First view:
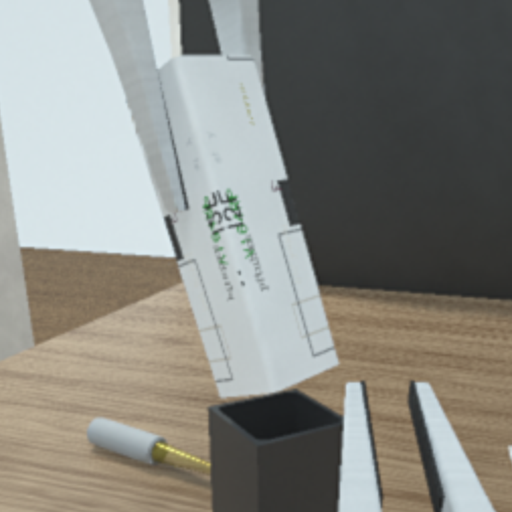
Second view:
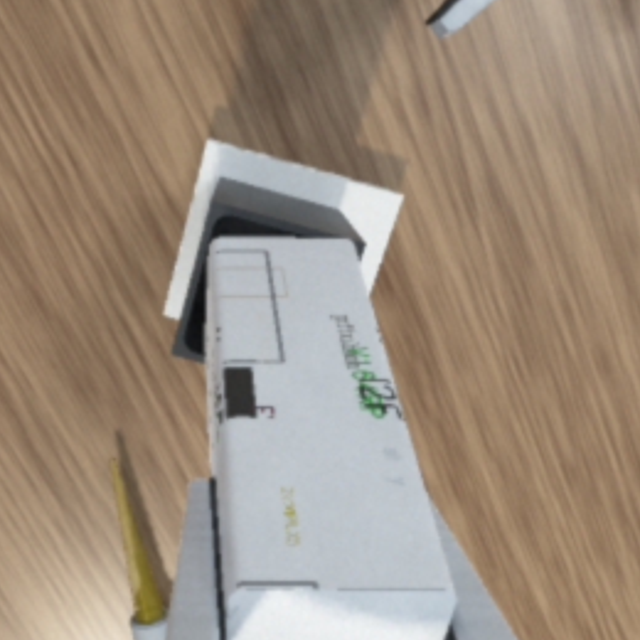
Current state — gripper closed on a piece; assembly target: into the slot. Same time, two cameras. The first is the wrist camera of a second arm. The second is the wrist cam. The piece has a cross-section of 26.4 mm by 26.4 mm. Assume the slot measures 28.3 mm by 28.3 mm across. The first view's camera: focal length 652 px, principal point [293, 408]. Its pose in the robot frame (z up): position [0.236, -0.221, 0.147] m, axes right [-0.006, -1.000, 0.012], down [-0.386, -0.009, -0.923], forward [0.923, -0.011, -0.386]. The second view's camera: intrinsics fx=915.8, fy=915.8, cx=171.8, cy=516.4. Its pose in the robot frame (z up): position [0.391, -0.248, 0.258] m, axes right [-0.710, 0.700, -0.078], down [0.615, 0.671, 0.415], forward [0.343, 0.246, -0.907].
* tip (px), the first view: [279, 380]
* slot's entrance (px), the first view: [278, 414]
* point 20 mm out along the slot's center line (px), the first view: [279, 349]
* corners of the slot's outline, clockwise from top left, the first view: [215, 407], [294, 390], [345, 421], [259, 442]
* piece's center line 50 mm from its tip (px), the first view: [227, 206]
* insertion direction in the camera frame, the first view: [-0.01, 0.92, 0.39]
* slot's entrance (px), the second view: [265, 301]
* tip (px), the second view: [276, 302]
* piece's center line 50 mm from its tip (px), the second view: [303, 479]
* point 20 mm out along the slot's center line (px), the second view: [266, 323]
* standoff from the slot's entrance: 12 mm
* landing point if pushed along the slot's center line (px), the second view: [275, 291]
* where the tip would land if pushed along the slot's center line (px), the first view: [279, 417]
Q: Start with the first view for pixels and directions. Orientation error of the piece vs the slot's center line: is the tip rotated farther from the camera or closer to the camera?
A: closer
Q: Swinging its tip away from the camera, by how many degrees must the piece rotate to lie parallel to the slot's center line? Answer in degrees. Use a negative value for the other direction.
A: 11
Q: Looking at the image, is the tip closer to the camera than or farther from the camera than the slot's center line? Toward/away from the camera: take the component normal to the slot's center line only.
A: closer
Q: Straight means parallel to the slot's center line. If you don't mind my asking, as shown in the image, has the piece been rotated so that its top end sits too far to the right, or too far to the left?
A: Its top end sits 17° too far to the left.
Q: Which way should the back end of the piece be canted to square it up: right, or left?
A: It should be canted right.
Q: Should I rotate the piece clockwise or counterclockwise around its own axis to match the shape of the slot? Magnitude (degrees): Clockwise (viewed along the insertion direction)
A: clockwise, 13°
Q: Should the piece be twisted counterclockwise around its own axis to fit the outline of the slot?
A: no
